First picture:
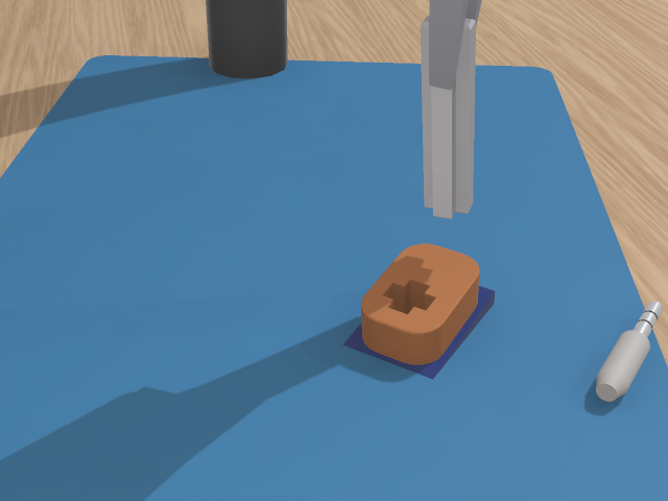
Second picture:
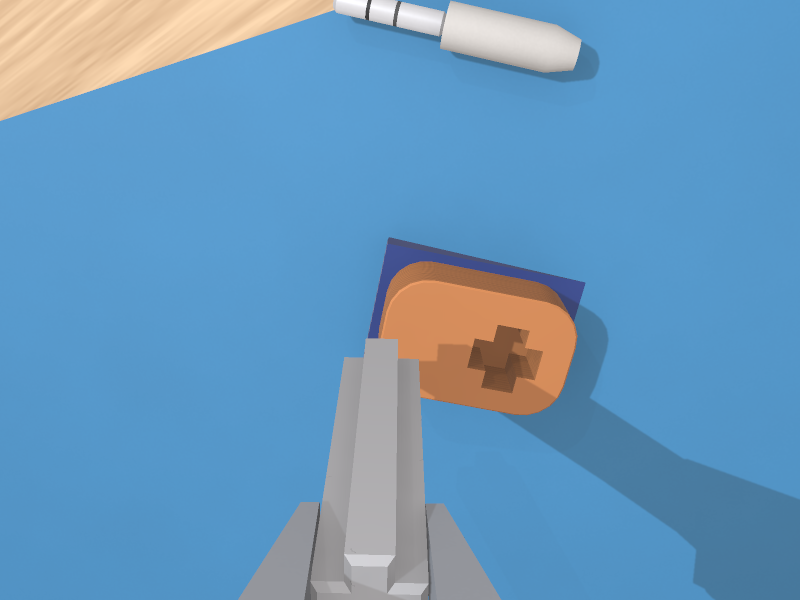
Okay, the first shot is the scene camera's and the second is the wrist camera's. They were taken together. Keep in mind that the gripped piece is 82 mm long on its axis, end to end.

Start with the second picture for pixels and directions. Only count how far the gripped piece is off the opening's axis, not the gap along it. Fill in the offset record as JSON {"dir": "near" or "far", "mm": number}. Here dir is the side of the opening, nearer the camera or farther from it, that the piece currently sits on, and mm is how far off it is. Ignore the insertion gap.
{"dir": "near", "mm": 12.1}
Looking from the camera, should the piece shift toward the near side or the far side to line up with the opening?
Far side
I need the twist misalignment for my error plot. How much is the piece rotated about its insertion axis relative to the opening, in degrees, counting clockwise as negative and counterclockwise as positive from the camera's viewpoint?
10°
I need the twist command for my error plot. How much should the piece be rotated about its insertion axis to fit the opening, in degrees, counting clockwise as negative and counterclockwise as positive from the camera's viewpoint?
-10°
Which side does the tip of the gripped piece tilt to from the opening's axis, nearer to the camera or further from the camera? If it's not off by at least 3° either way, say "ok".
ok
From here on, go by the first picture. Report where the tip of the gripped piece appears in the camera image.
(448, 207)
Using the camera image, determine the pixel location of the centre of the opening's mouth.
(409, 296)
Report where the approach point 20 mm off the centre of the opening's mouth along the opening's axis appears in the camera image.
(409, 257)
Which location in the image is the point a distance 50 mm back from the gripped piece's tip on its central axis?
(448, 99)
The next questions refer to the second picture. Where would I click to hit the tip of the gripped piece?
(381, 370)
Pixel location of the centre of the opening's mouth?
(505, 359)
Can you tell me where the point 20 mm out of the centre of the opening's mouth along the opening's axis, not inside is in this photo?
(515, 392)
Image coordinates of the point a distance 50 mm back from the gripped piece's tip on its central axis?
(375, 487)
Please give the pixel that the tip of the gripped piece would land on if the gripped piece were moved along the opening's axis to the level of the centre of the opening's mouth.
(382, 336)
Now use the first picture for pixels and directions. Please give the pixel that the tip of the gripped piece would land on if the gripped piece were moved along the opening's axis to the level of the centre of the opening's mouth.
(447, 248)
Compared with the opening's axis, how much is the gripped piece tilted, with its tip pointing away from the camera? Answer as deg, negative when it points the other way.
-1
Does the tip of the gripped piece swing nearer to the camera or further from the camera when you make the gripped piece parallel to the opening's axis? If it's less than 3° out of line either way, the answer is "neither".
neither
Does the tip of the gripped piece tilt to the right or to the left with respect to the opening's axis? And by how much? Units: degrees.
Right, 1°
